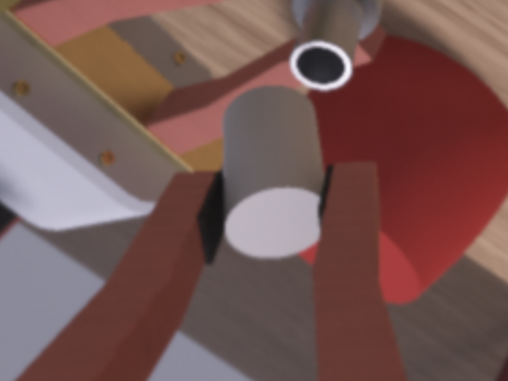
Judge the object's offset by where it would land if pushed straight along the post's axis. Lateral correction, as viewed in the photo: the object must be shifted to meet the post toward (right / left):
Right
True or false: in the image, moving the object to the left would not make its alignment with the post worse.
False
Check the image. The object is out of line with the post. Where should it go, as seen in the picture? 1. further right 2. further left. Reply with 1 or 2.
1
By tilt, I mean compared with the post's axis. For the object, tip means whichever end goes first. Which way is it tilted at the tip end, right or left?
left
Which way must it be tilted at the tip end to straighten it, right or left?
right
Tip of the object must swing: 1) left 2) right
2
